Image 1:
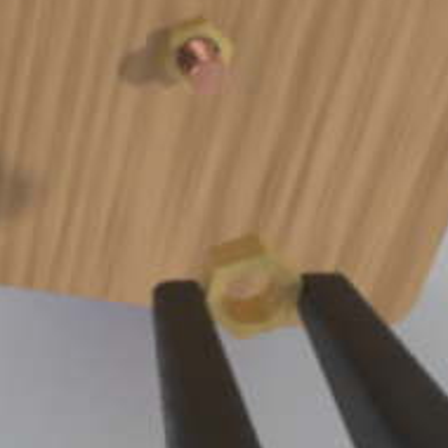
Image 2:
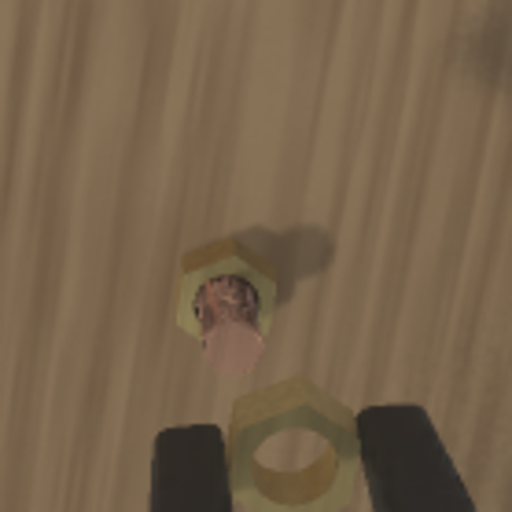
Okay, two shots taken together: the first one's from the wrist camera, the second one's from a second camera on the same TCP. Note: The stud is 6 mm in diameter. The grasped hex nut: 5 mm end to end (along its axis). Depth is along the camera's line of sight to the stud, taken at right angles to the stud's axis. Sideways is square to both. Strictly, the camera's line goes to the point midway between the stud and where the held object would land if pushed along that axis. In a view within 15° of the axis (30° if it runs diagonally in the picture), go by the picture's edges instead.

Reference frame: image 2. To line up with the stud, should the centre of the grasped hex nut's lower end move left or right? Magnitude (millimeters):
Left, 3.4 mm
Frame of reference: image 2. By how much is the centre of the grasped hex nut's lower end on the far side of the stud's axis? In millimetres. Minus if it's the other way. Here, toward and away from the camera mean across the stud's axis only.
-10.4
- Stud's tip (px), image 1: (210, 79)
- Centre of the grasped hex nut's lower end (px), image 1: (242, 273)
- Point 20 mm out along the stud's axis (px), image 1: (239, 131)
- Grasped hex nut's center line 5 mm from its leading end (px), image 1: (252, 297)
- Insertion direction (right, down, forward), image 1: [-0.04, -0.43, 0.90]
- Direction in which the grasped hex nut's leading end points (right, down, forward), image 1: [-0.04, -0.43, 0.90]
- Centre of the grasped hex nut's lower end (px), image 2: (288, 434)
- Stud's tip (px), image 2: (233, 349)
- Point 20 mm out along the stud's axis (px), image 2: (249, 453)
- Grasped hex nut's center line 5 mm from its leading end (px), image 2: (294, 466)
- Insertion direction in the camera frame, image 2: [-0.10, -0.32, 0.94]
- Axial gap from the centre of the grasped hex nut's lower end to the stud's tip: 35.9 mm
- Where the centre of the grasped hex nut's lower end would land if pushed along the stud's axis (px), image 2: (251, 248)
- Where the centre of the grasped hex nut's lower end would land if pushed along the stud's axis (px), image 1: (191, 148)
